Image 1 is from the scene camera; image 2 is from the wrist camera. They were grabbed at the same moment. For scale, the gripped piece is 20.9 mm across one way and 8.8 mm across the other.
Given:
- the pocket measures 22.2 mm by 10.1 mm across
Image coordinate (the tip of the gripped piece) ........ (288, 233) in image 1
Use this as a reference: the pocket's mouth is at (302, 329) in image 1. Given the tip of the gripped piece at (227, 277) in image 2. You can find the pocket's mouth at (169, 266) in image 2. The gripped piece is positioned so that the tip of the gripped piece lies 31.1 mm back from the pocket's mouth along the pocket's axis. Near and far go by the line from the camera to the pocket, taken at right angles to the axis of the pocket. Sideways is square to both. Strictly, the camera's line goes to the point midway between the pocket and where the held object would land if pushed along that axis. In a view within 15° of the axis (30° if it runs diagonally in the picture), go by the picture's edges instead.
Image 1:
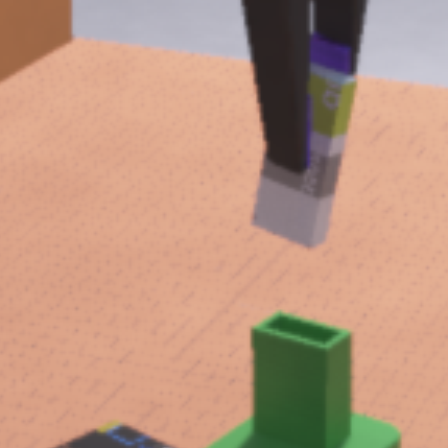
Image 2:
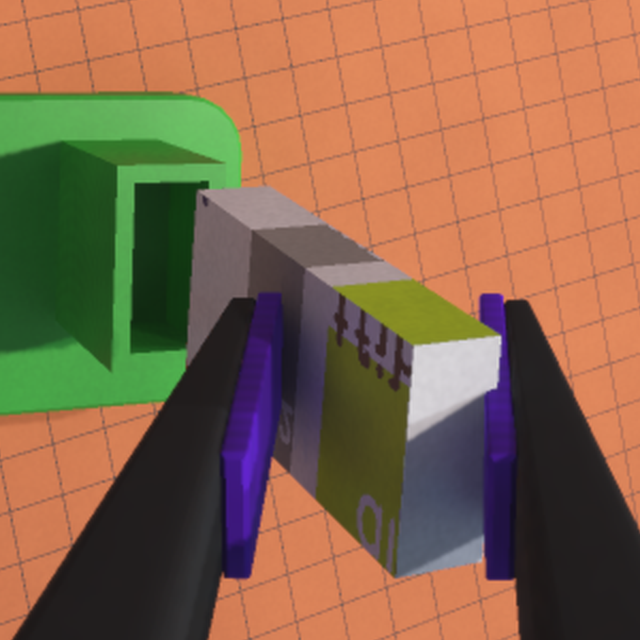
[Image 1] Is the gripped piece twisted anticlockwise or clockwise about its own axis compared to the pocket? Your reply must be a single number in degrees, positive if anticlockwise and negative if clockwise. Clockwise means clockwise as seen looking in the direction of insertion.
0.7
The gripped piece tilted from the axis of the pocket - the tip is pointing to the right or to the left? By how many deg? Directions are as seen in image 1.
Left, 9.7°
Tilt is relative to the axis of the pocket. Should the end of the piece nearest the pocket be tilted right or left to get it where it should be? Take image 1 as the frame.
right
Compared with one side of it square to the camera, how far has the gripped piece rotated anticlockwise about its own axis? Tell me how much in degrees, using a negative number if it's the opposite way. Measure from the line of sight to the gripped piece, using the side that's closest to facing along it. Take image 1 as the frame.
-28.6
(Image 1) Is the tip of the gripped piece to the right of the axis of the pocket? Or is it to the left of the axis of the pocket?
Left
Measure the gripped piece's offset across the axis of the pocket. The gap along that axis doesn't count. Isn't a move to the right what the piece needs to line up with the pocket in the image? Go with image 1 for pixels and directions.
Yes
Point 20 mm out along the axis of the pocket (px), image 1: (302, 268)
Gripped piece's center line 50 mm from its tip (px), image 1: (318, 75)
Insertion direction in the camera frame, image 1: [-0.06, 0.92, 0.40]
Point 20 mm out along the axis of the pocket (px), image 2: (214, 293)
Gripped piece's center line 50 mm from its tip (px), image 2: (440, 449)
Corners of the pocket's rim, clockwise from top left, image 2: (134, 182), (209, 181), (204, 348), (129, 353)
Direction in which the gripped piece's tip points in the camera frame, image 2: [-0.49, -0.13, 0.86]
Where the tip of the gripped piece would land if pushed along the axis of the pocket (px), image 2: (156, 237)
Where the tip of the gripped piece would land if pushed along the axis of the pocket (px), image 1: (288, 328)
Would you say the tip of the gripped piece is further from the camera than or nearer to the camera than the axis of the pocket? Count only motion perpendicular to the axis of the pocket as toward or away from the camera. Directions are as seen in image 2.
Nearer
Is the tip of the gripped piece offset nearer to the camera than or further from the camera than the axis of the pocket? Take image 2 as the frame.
Nearer
